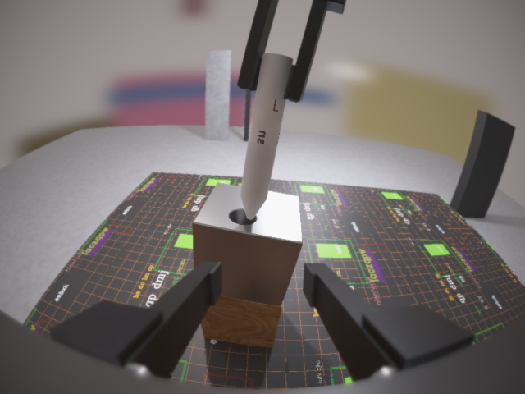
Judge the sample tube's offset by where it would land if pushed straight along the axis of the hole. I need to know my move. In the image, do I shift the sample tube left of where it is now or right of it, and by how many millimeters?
Left of it, 5.6 mm
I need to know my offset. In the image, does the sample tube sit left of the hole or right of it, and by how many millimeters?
Right of it, 5.6 mm
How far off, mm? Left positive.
-5.6 mm
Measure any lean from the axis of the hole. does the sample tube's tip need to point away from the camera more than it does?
yes
